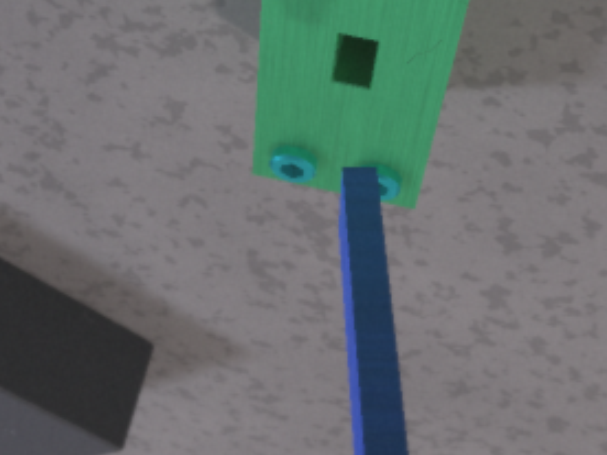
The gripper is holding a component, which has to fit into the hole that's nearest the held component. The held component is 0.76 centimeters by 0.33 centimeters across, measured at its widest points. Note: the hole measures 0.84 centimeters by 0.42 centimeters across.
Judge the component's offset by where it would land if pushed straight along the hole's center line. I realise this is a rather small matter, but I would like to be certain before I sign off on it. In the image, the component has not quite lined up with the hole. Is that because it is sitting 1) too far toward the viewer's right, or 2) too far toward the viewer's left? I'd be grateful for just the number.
1
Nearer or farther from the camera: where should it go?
farther
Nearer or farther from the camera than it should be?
nearer
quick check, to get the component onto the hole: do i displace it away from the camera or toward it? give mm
away from the camera, 1 mm
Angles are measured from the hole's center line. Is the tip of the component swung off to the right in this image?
No.
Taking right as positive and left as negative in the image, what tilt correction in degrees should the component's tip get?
11°
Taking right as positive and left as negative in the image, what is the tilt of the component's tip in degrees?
-11°
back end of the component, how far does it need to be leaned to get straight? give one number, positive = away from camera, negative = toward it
+22°
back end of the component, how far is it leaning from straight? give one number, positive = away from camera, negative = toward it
-22°
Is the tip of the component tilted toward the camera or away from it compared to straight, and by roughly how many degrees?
Away from the camera, 22°
